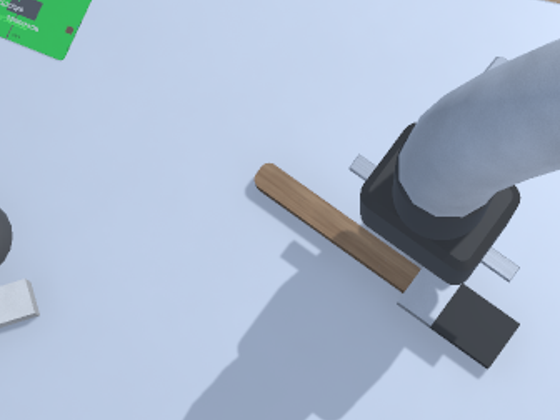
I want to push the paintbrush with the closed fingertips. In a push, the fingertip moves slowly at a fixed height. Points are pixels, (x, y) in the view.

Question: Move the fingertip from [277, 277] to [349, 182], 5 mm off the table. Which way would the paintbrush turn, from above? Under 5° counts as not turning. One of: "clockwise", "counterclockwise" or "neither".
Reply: clockwise
